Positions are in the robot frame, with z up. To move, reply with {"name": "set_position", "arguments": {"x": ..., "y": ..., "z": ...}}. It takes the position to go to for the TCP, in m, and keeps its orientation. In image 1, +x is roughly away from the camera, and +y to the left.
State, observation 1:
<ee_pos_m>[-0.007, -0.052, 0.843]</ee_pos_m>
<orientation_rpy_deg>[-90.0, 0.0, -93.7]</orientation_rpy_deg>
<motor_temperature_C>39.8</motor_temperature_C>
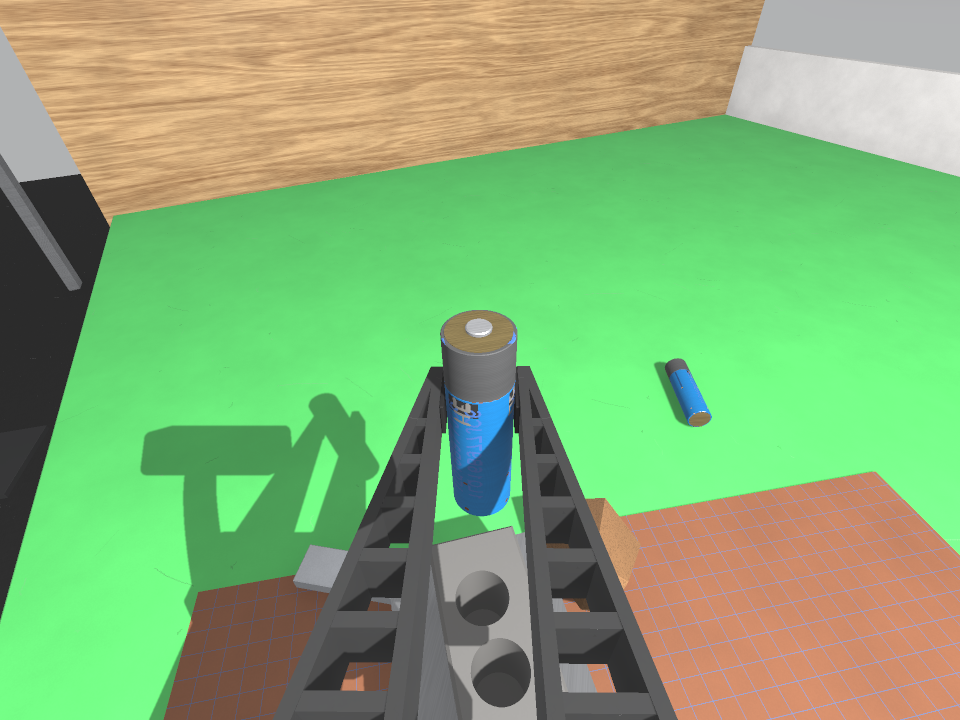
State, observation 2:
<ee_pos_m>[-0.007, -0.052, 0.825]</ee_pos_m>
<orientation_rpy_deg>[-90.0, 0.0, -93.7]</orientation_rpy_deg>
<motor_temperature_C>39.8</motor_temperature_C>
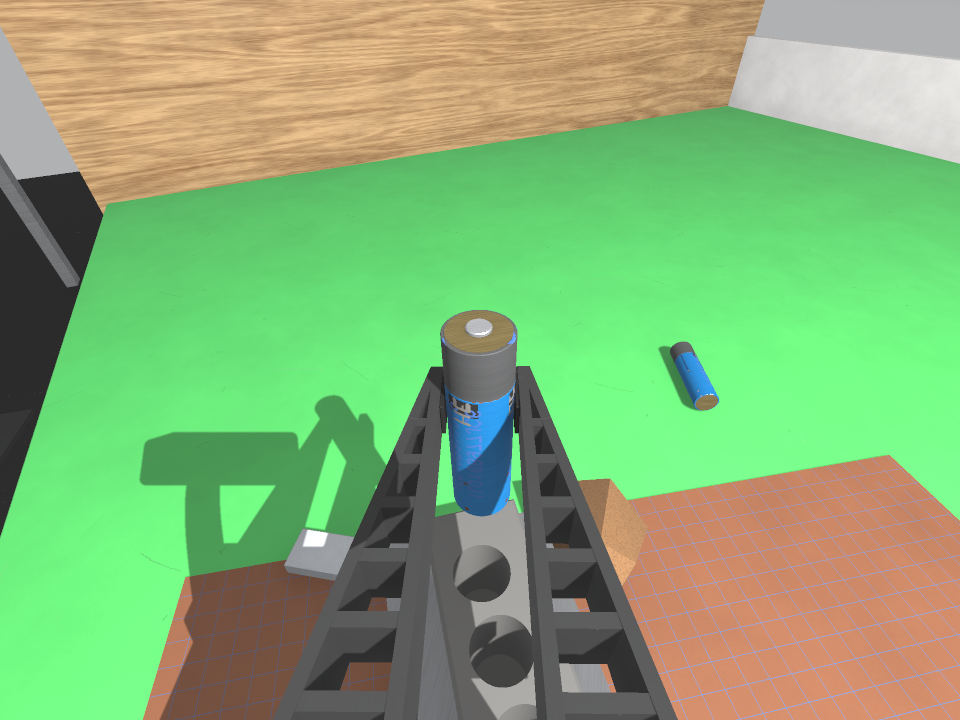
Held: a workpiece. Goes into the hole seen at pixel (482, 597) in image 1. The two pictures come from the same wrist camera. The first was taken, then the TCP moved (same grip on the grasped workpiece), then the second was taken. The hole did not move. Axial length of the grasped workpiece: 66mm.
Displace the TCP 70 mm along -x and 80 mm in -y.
{"name": "set_position", "arguments": {"x": -0.077, "y": -0.132, "z": 0.825}}
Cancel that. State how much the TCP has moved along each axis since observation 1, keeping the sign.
[0.000, 0.000, -0.018]
